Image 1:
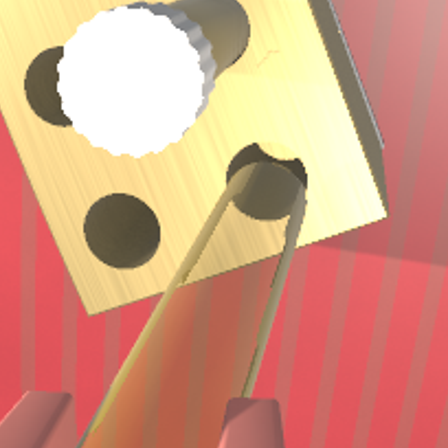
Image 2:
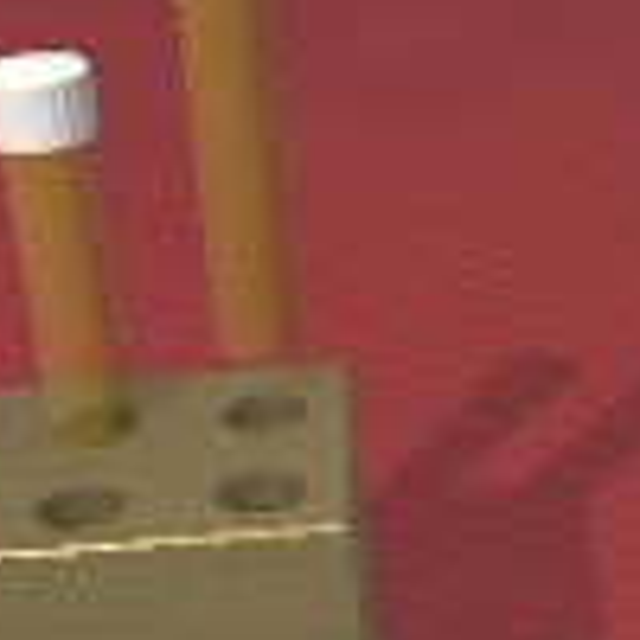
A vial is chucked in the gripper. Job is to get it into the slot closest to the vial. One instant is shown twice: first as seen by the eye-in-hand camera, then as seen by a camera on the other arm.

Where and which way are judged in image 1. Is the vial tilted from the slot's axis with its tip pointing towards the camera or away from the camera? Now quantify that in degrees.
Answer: Towards, 3 deg
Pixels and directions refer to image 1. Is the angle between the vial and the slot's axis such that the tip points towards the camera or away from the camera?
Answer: Towards
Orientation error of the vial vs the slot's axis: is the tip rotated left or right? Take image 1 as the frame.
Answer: Right
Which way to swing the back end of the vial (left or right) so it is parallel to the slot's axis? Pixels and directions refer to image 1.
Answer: Right
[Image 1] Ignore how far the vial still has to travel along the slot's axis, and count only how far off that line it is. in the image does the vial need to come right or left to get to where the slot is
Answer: left
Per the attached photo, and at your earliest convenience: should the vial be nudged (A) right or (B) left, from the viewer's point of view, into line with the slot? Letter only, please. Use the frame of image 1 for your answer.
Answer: B
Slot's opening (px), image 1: [266, 181]
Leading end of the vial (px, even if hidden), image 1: [266, 199]
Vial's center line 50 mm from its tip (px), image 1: [199, 354]
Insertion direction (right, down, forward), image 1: [0.04, -0.19, 0.98]
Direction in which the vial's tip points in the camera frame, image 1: [0.08, -0.24, 0.97]
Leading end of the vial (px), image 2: [259, 345]
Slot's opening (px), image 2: [265, 412]
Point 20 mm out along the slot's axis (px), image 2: [249, 287]
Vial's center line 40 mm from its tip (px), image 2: [231, 83]
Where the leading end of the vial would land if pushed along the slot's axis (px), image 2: [268, 409]
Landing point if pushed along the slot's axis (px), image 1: [272, 181]
